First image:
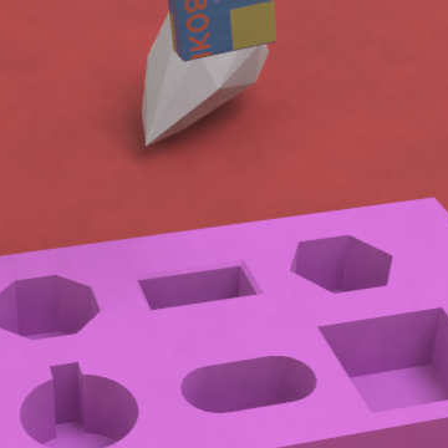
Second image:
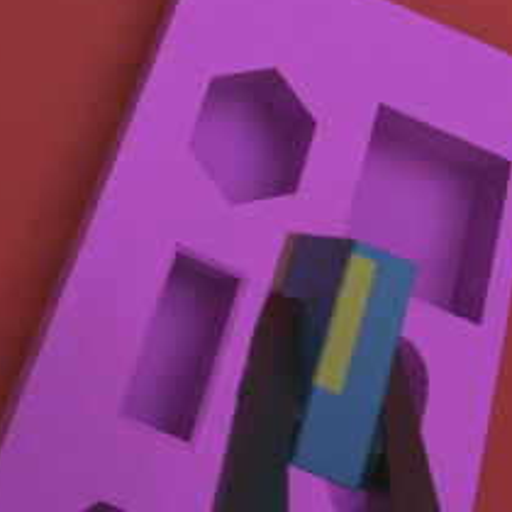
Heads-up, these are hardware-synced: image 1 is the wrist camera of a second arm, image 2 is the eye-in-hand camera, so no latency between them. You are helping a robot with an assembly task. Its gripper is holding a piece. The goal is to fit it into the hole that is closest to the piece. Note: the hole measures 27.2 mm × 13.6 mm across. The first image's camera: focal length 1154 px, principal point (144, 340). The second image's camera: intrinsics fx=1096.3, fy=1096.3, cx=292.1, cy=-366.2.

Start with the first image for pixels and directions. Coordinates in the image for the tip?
(224, 47)

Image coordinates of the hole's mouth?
(197, 284)

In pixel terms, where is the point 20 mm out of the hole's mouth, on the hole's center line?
(199, 214)

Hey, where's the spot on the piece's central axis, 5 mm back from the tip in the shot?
(222, 24)

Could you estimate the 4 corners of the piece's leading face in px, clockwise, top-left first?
(173, 51), (265, 32), (276, 42), (183, 62)

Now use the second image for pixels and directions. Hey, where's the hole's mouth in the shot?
(184, 343)

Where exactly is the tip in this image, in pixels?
(286, 321)

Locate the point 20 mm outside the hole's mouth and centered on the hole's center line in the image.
(207, 345)

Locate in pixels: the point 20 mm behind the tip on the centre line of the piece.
(310, 334)

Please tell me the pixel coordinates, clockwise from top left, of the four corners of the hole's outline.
(178, 250), (242, 278), (190, 443), (121, 414)

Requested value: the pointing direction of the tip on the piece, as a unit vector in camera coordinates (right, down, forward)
[-0.16, 0.46, 0.87]

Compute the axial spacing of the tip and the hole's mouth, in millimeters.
62

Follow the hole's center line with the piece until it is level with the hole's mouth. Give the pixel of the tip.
(195, 321)

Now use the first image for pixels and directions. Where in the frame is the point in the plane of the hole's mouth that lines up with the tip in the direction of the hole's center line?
(213, 283)

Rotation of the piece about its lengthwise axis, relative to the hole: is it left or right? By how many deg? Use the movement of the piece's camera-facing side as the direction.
0.0°

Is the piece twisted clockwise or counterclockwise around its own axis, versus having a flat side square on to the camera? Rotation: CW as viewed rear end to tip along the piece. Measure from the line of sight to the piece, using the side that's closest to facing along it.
Counterclockwise

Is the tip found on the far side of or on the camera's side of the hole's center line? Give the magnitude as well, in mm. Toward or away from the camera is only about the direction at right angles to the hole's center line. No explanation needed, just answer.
1 mm to the far side

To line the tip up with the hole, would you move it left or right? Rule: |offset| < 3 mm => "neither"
Left

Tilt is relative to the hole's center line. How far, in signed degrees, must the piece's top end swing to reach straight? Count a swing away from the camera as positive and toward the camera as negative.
-3.1°

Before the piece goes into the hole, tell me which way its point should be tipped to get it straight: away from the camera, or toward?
Away
